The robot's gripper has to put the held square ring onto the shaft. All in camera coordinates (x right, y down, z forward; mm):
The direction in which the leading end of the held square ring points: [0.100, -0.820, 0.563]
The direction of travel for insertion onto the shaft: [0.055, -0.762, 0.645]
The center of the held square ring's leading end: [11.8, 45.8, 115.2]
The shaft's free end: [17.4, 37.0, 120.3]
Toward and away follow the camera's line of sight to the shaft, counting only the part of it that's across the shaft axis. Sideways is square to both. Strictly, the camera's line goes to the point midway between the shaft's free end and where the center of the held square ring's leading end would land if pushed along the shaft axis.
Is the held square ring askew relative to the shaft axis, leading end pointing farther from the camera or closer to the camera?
Closer
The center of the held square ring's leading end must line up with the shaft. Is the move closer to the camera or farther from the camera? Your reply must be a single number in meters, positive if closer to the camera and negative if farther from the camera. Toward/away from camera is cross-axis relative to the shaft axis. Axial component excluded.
0.0012
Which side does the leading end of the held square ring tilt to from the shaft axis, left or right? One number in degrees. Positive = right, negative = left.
3
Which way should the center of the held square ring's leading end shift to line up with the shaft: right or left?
Right
